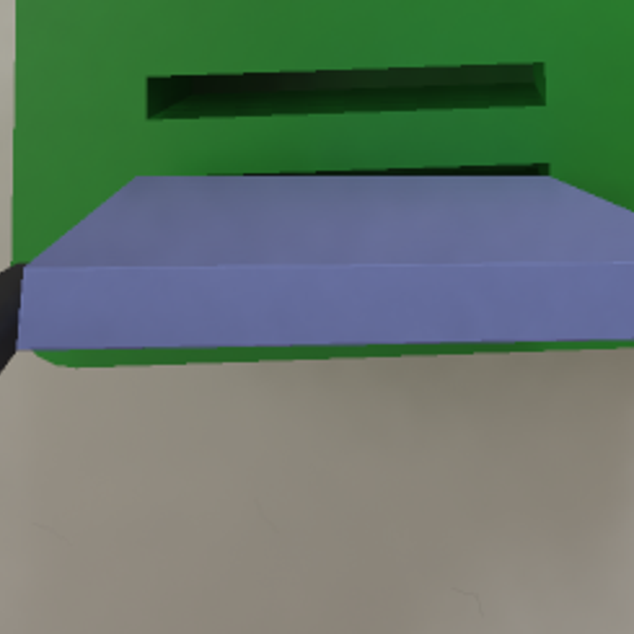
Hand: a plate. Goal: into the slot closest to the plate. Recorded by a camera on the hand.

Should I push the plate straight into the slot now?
Not yet. Tilt the plate's rear end 8° to the left and 5° toward the bottom of the picture, pivoting on its leading end. Roll it 3° anticlockwise, as seen from its rear end. Then slide it straight in.
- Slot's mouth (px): (348, 192)
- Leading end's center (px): (345, 198)
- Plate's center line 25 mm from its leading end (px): (353, 215)
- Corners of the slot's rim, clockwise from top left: (145, 177), (549, 163), (551, 207), (145, 222)

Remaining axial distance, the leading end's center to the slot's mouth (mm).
Can't tell exactly when looking along the axis: probably 0 to 10 mm. A look from the side would settle it.
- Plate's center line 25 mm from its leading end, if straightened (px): (330, 231)
